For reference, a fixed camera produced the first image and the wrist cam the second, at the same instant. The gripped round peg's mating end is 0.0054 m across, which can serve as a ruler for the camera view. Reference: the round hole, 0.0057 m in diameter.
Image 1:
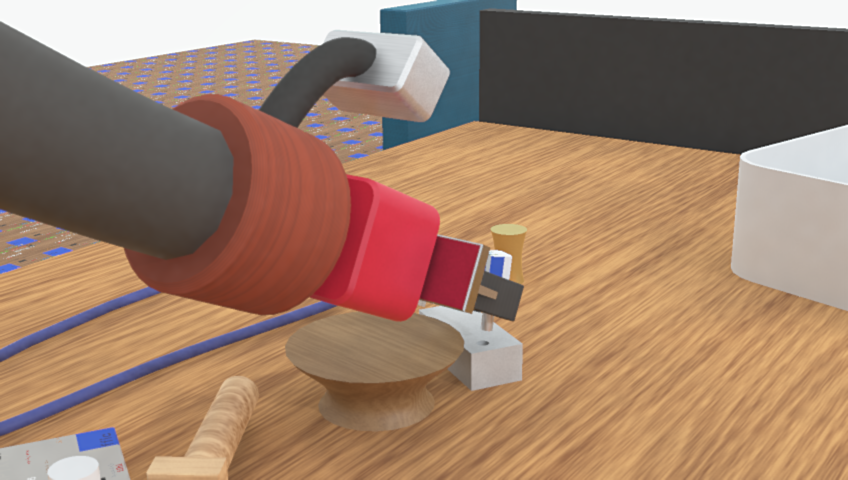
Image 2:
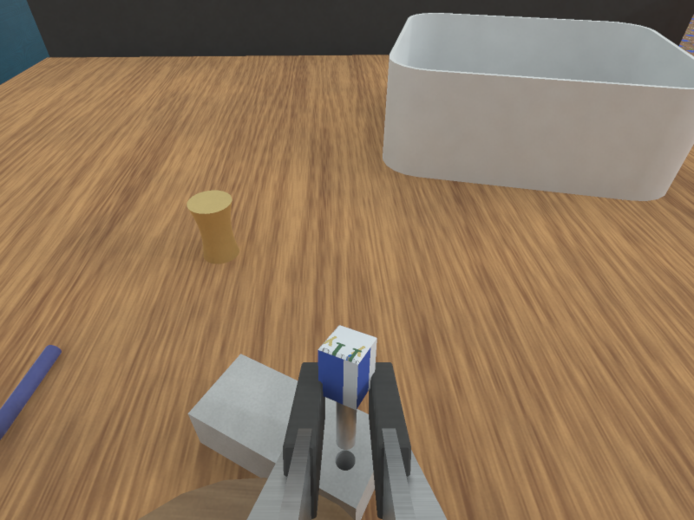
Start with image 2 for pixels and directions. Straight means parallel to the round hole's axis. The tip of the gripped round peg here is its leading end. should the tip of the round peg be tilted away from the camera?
yes
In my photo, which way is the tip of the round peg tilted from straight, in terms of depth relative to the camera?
Toward the camera
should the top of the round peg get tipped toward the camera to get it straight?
yes
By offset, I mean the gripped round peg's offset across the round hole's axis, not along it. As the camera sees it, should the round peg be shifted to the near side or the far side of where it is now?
the near side
